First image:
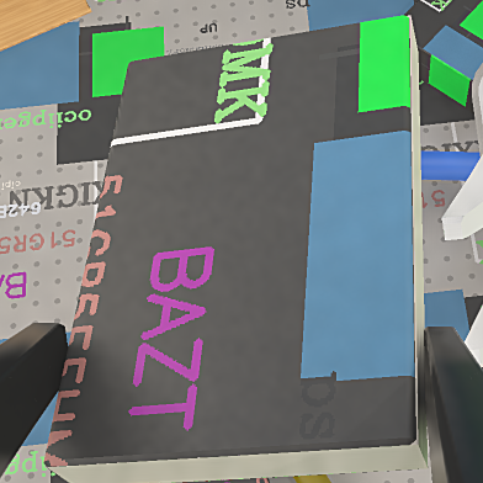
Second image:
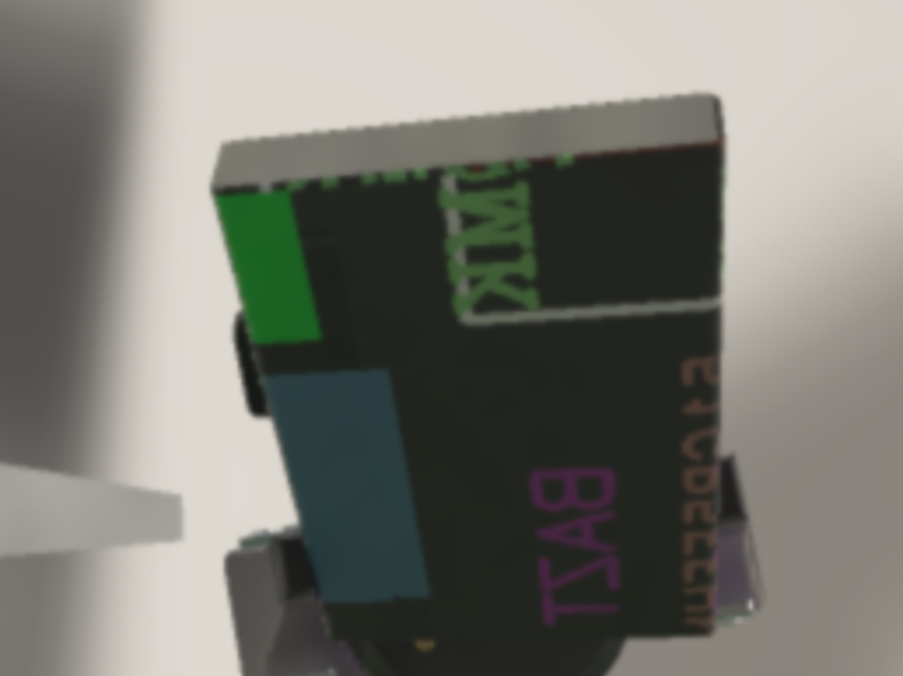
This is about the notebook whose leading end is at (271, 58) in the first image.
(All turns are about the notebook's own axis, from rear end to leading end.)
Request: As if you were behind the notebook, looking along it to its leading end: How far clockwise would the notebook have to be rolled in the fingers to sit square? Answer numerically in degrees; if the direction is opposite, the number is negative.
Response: 11.5
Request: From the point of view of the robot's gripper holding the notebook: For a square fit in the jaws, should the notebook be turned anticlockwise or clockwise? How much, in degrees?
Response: 11.5° clockwise
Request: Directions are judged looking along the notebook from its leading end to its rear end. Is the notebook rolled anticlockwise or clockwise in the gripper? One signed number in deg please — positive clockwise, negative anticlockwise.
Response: 11.5
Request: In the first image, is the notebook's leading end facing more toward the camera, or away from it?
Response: away
